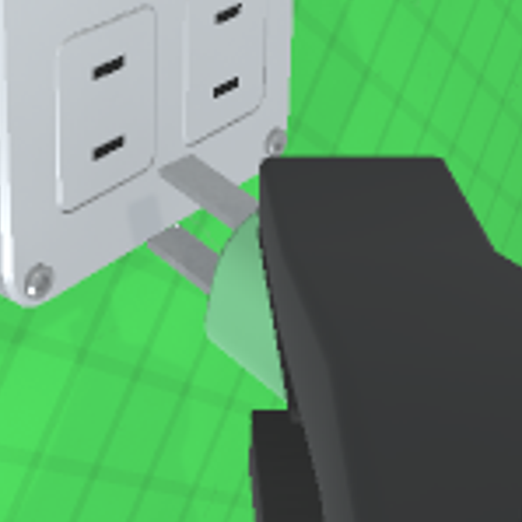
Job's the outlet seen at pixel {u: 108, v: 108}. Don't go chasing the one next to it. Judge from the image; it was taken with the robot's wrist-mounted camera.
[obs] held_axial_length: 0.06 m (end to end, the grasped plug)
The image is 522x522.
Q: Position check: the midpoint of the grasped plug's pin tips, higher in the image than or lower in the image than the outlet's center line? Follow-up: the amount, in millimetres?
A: lower, 9.2 mm
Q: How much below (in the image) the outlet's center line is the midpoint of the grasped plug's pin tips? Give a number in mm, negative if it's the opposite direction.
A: 9.2
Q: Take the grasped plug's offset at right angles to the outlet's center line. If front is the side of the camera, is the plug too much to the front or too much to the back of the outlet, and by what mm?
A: Too much to the back, 8.9 mm.
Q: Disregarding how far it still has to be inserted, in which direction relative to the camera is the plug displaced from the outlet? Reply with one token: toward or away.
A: away
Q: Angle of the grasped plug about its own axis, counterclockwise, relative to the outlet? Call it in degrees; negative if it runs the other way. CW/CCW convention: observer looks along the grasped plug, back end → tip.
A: 0
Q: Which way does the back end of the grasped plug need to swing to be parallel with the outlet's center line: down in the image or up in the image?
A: up
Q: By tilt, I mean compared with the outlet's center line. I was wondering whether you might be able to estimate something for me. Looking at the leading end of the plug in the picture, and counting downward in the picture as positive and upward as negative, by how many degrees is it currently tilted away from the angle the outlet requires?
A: -12°
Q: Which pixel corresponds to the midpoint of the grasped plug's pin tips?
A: [167, 199]
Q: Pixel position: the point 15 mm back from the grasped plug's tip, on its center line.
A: [241, 255]
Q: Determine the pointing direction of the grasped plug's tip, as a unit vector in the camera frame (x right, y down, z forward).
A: [-0.67, -0.42, 0.61]
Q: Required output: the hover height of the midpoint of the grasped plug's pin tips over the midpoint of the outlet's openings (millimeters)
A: 9.2 mm
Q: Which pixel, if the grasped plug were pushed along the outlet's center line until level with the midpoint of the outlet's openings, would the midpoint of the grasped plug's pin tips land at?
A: [119, 179]
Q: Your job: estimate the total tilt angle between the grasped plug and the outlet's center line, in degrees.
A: 12°
